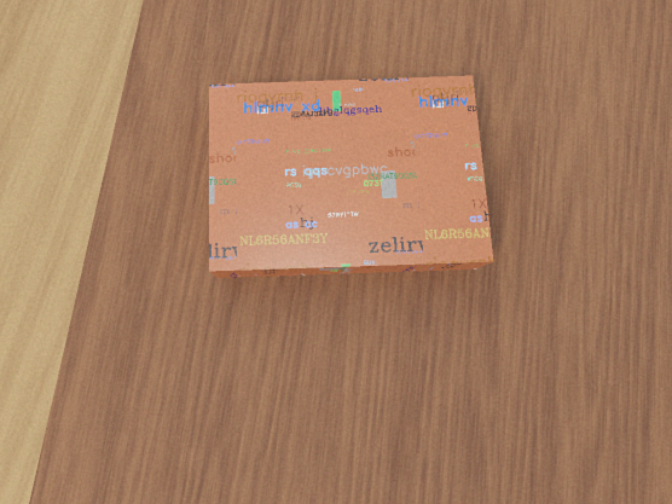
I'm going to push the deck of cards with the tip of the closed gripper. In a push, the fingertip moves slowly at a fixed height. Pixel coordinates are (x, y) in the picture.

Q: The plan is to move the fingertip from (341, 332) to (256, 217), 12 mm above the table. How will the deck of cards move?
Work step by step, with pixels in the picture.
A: In the picture, it goes mostly up.
The center of mass is at (343, 177).
The push's line passes left of the center of mass.
Pushing up, left of the center of mass, turns it clockwise.
Answer: It slides, and turns clockwise by about 30° (seen from above).
